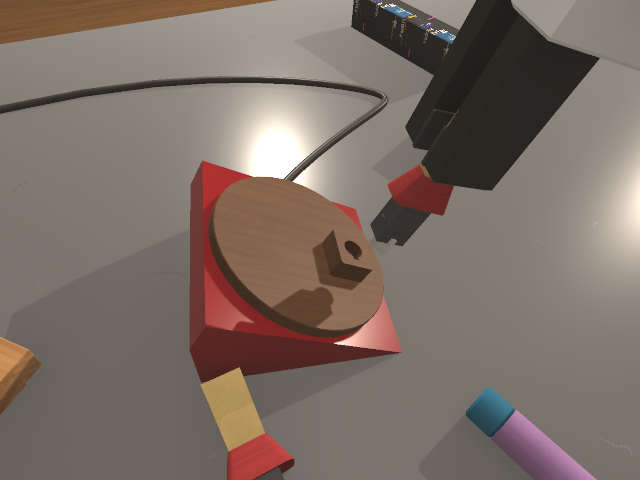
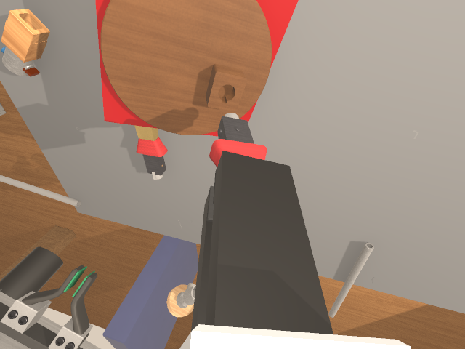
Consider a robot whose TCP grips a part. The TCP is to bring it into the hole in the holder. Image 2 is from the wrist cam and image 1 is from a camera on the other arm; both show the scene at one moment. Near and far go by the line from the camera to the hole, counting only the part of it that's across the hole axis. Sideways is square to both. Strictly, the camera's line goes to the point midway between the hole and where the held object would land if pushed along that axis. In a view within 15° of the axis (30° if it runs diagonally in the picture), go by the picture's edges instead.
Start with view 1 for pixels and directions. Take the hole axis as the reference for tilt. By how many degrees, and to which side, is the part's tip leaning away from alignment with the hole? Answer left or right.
3.0 degrees, right
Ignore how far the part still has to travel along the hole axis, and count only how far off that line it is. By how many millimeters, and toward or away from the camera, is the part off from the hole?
4.3 mm toward the camera.
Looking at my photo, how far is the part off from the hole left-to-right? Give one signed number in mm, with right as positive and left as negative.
+6.6 mm
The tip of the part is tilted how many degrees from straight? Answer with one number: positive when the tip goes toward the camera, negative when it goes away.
-2.3°
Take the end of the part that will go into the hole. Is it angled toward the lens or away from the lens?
Away from the lens
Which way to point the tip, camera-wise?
Toward the camera.
